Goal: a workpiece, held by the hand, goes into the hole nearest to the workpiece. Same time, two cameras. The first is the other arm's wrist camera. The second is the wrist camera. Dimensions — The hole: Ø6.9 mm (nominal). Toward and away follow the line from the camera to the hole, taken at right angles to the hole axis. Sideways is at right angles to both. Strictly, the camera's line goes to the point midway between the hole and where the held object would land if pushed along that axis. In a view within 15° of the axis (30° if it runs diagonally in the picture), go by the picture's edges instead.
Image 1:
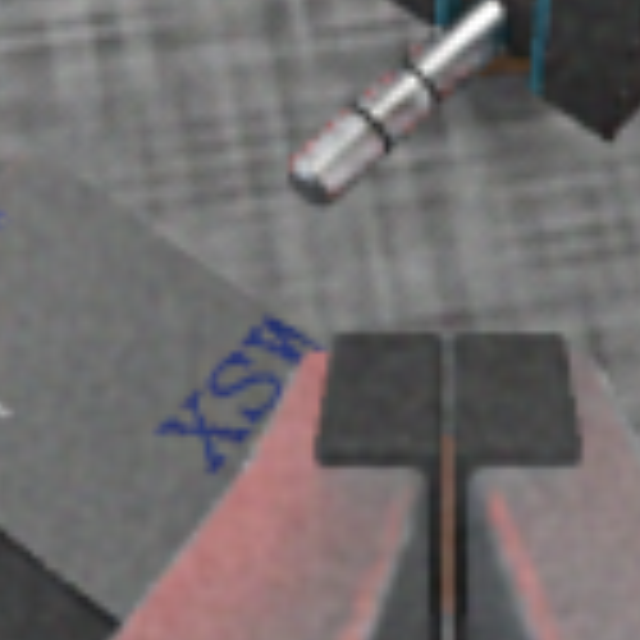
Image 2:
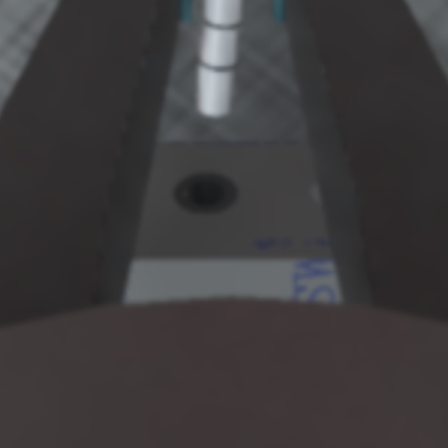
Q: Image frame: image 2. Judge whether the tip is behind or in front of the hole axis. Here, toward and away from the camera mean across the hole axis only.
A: In front
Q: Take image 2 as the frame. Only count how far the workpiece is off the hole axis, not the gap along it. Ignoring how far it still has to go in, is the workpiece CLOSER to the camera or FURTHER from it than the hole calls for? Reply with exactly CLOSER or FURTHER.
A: CLOSER
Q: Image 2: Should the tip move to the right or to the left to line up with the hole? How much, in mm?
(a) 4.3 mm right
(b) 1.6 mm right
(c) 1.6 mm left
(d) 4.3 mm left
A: c
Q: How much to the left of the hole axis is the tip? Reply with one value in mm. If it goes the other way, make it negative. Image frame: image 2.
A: -1.6
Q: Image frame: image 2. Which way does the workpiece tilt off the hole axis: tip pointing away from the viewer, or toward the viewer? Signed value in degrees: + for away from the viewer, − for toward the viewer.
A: 0
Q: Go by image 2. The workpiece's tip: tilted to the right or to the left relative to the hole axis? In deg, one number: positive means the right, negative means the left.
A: -5
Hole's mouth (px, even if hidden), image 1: (175, 319)
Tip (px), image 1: (303, 188)
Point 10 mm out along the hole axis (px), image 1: (239, 253)
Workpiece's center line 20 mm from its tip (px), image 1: (434, 72)
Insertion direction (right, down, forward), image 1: [-0.62, 0.72, -0.31]
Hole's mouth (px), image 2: (205, 193)
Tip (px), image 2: (214, 108)
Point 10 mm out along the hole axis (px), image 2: (205, 143)
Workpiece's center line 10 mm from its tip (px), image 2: (219, 55)
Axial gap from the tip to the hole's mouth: 18.8 mm
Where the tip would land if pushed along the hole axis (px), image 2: (215, 204)
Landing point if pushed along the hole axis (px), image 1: (184, 312)
